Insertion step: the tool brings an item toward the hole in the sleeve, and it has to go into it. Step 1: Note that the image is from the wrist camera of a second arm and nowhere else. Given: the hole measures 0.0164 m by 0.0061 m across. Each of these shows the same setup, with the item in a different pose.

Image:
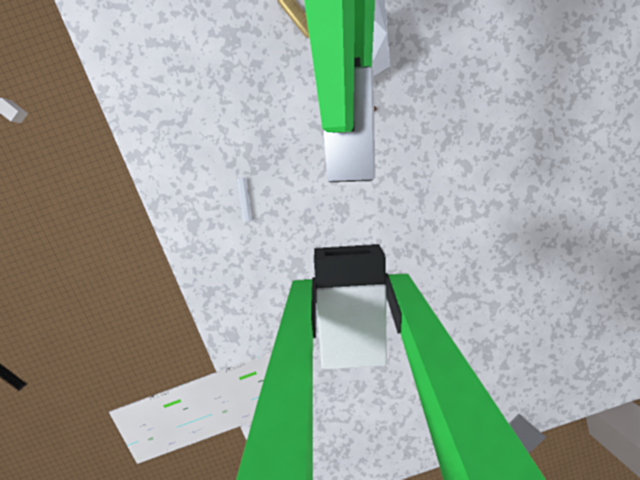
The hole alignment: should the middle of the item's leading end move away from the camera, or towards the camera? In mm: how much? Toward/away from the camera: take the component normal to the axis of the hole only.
towards, 3.6 mm
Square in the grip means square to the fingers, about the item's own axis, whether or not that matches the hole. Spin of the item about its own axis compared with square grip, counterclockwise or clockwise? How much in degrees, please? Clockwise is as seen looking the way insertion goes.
counterclockwise, 10°
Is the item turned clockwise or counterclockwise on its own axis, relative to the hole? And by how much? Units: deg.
clockwise, 16°
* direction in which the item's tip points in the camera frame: [0.06, 0.96, 0.27]

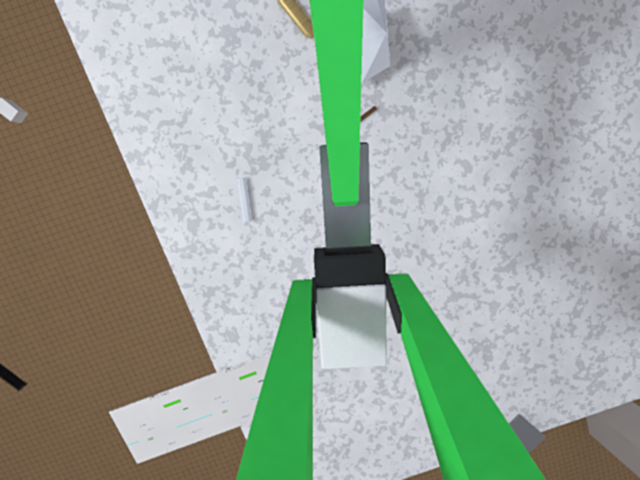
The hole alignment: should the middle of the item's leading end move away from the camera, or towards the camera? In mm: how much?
0.0 mm
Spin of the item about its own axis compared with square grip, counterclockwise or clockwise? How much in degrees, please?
0°
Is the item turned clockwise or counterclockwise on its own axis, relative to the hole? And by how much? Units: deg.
0°
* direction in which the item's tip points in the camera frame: [0.06, 0.96, 0.27]

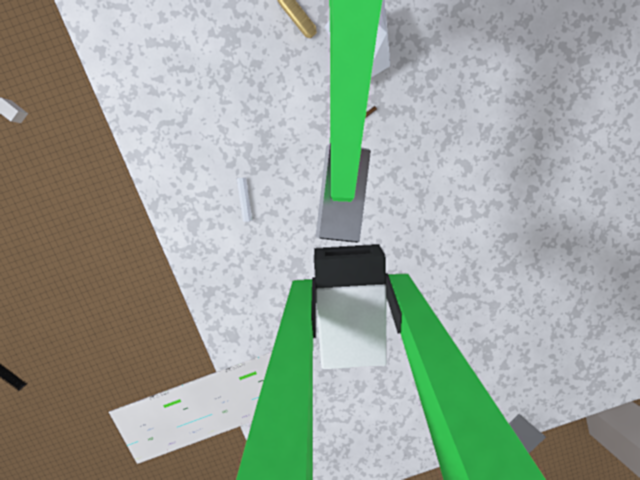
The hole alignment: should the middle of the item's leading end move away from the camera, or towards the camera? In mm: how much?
towards, 7.3 mm
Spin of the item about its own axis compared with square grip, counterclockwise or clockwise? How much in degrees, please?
counterclockwise, 13°
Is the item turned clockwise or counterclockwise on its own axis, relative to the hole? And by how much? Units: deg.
counterclockwise, 14°
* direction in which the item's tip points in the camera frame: [-0.12, 0.99, 0.06]

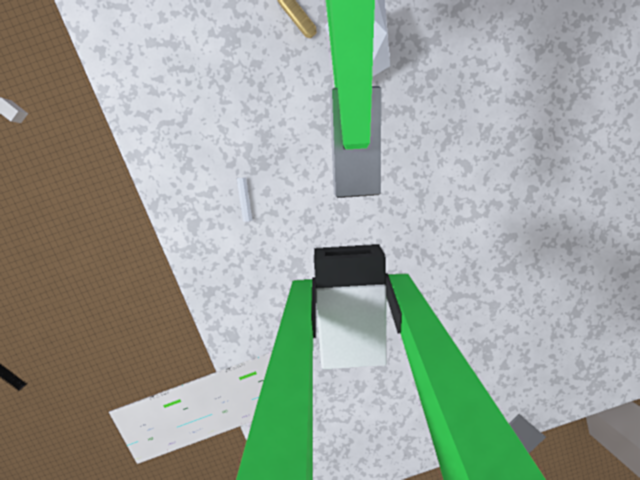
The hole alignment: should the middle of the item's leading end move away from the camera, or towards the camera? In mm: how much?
towards, 4.8 mm
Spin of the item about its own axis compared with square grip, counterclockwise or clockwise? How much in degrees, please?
counterclockwise, 6°
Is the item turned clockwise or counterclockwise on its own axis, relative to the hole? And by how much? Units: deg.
counterclockwise, 6°
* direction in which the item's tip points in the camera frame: [0.05, 0.95, 0.31]

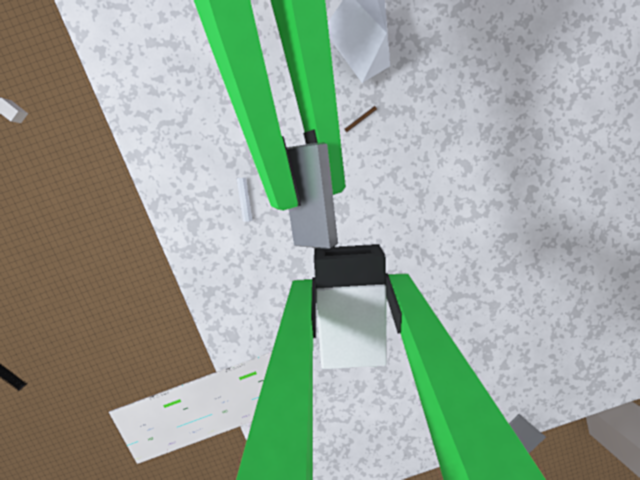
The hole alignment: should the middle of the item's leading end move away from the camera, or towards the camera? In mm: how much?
towards, 1.1 mm
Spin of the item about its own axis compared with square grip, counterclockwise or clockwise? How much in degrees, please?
counterclockwise, 28°
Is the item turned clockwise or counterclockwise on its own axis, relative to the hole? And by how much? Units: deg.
clockwise, 35°
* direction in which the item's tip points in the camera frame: [0.12, 0.96, 0.26]

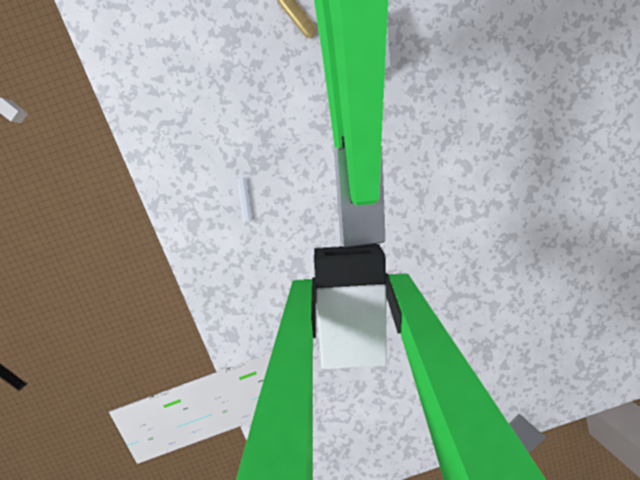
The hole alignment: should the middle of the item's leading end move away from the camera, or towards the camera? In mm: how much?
towards, 6.4 mm
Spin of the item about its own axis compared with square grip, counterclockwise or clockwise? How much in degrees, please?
0°
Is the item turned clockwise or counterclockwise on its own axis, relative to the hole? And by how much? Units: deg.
counterclockwise, 11°
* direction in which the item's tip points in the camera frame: [0.08, 0.96, 0.25]

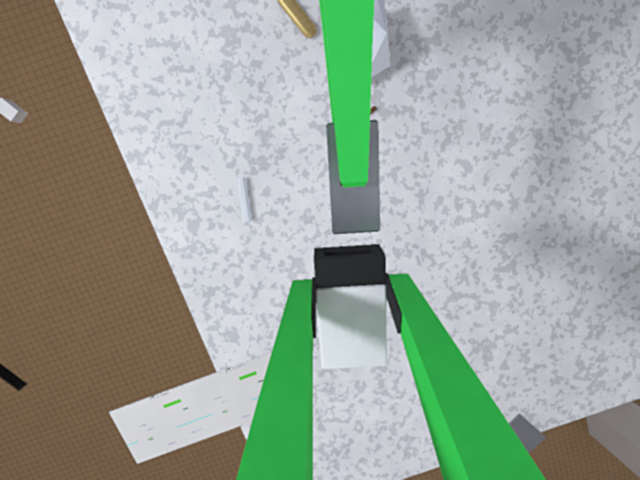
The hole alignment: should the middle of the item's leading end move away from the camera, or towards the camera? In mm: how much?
away, 4.1 mm
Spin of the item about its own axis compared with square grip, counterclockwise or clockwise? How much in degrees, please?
0°
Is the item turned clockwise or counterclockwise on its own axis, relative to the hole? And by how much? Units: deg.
0°
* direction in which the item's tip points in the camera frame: [0.07, 0.96, 0.27]
